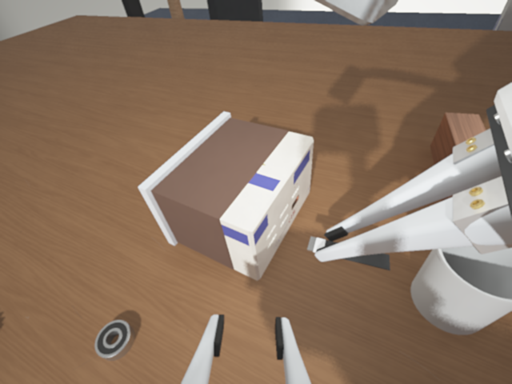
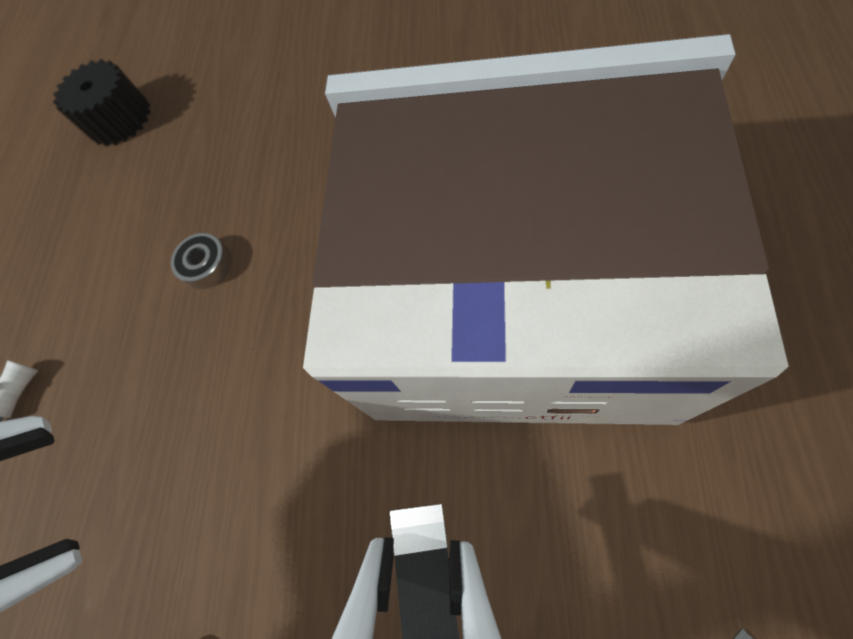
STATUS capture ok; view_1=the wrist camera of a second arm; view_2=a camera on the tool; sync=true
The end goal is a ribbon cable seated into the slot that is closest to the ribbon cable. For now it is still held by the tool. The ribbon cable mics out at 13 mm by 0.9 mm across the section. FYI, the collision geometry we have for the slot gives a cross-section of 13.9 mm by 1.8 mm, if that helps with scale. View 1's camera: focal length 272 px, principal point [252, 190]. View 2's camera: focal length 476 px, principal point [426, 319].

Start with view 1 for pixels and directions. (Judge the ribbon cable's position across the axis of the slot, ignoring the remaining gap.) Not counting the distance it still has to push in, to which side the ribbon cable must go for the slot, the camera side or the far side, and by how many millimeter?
To the far side, 2.5 mm.

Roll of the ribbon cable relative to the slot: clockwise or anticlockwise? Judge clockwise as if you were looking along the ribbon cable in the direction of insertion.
Clockwise

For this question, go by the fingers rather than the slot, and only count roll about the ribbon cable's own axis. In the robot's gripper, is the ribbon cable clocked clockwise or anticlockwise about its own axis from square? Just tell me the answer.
Clockwise

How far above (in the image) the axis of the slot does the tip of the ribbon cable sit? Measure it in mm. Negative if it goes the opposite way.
2.4

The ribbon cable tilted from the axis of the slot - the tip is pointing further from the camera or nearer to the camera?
Nearer

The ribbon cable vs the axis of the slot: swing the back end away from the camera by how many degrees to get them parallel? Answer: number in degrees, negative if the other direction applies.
-5

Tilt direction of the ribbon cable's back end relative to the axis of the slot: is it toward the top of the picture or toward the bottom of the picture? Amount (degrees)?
Up, 8°

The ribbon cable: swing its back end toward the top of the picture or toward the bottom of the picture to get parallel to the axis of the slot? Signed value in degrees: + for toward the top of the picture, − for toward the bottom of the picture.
-8
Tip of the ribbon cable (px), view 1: [308, 243]
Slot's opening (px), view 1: [271, 231]
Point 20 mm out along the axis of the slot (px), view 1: [297, 242]
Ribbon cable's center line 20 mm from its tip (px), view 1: [340, 250]
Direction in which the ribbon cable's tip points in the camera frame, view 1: [-0.94, -0.18, 0.30]
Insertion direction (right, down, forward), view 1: [-0.86, -0.30, 0.41]
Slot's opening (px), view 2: [420, 401]
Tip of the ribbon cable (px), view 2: [415, 508]
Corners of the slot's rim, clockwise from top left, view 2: [395, 400], [444, 400], [445, 402], [396, 401]
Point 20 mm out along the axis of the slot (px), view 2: [416, 475]
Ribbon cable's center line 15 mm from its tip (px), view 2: [423, 574]
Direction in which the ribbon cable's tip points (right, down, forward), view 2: [-0.13, -0.91, 0.38]
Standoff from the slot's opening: 28.0 mm
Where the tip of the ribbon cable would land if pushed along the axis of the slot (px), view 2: [420, 398]
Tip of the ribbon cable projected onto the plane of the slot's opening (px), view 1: [271, 228]
